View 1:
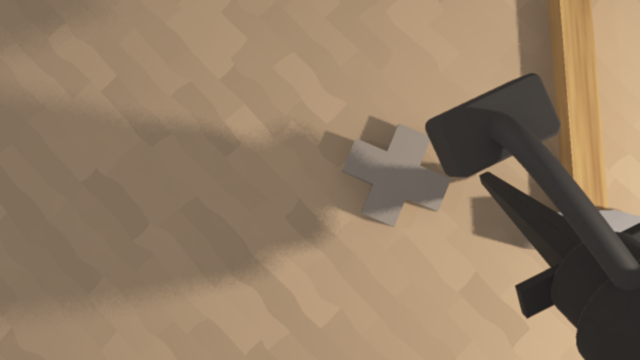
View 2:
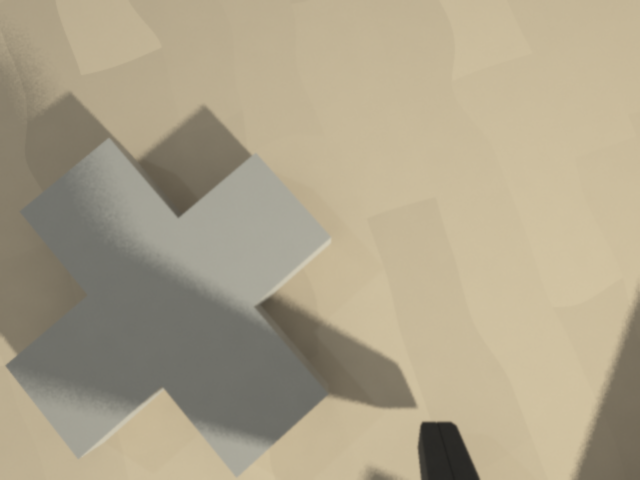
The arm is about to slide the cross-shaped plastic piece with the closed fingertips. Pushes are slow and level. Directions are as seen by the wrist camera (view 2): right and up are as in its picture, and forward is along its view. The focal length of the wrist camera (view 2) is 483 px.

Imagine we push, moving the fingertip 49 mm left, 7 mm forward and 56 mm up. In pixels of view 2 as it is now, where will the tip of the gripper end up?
(220, 178)

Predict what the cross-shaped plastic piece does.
It slides, and turns counterclockwise by about 35° (seen from above).

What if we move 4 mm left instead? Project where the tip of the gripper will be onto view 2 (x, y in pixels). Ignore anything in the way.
(415, 430)

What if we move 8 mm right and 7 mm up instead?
(469, 399)
